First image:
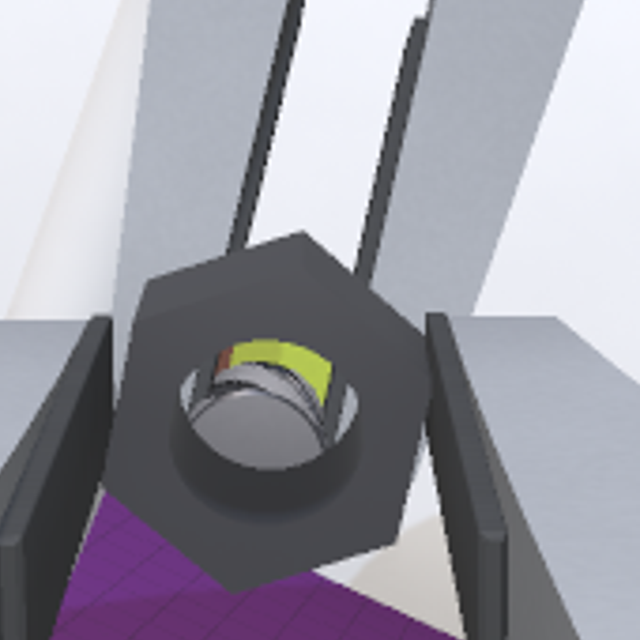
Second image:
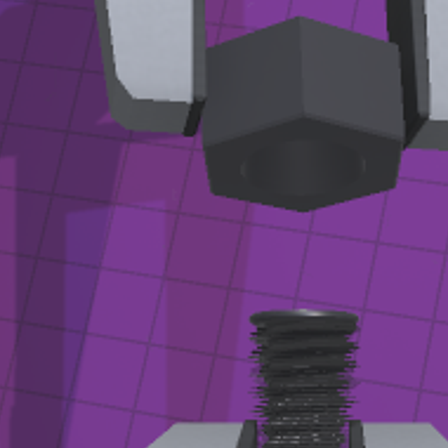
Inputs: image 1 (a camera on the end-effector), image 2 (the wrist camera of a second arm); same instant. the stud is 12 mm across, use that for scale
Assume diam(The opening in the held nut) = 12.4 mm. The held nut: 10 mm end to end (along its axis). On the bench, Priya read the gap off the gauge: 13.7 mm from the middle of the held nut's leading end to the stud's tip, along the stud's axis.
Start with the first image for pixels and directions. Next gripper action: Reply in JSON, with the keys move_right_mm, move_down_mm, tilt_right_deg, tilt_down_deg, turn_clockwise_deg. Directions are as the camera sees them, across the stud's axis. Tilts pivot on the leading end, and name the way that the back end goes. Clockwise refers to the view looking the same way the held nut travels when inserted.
{"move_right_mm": -1.7, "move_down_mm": 7.5, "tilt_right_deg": 0, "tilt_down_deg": -13, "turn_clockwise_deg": 0}
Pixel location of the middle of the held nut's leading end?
(270, 383)
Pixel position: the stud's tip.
(251, 467)
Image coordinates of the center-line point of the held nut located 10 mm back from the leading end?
(266, 433)
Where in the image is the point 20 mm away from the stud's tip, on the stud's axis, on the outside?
(243, 508)
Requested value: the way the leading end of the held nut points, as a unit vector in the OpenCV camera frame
[-0.01, -0.22, 0.98]
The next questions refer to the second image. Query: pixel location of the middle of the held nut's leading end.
(303, 169)
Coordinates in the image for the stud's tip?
(304, 315)
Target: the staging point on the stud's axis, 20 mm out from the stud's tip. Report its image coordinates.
(304, 126)
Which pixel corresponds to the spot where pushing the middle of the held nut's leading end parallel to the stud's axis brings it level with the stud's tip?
(303, 306)
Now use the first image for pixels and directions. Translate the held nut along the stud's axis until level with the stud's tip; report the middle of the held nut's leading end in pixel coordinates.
(273, 367)
